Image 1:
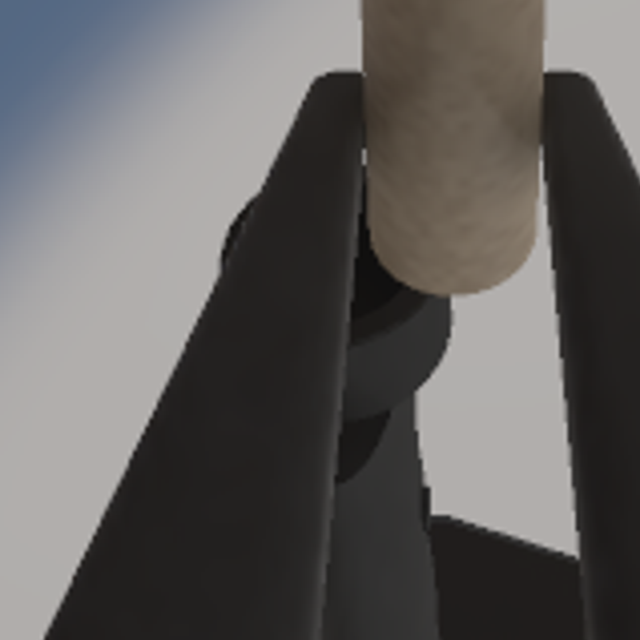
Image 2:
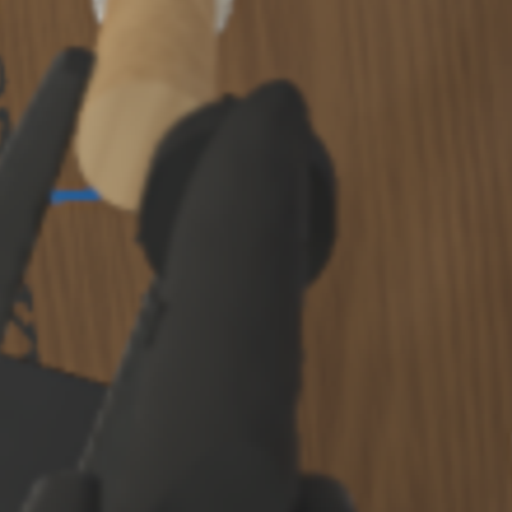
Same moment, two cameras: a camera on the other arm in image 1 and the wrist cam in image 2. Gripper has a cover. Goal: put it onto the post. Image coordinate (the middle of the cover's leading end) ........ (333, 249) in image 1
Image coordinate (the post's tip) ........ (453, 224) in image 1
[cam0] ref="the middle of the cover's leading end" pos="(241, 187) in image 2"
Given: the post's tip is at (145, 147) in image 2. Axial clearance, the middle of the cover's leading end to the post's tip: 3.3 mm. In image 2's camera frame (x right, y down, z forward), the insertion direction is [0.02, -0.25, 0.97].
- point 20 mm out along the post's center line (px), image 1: (453, 369)
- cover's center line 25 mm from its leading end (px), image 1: (356, 428)
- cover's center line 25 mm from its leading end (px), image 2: (228, 285)
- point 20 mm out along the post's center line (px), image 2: (138, 217)
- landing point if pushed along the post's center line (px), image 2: (241, 176)
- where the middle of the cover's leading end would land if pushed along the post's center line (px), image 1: (331, 224)

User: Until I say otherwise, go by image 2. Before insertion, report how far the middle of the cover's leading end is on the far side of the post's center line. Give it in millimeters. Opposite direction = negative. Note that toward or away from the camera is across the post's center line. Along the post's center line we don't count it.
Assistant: +3

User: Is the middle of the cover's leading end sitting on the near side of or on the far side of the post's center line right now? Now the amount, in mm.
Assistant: 3 mm to the far side

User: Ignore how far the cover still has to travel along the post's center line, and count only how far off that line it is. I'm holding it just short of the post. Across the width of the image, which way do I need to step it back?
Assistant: To the left.
